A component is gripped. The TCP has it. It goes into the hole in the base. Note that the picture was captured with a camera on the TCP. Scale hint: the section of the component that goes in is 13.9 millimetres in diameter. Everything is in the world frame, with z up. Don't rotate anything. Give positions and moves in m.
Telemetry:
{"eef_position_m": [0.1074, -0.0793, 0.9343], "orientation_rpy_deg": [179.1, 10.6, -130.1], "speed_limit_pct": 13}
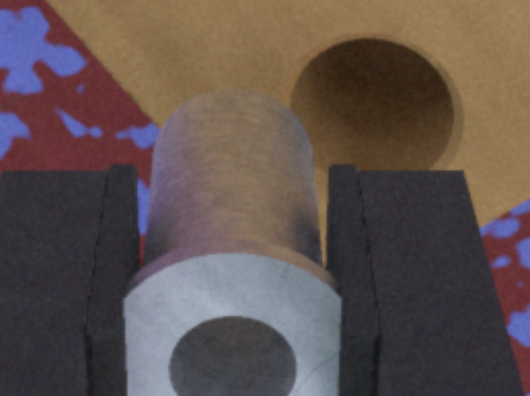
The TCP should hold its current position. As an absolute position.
[0.1074, -0.0793, 0.9343]
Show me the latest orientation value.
[179.1, 10.6, -130.1]
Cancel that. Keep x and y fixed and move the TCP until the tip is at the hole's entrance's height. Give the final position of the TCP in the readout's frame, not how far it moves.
[0.1074, -0.0793, 0.9268]
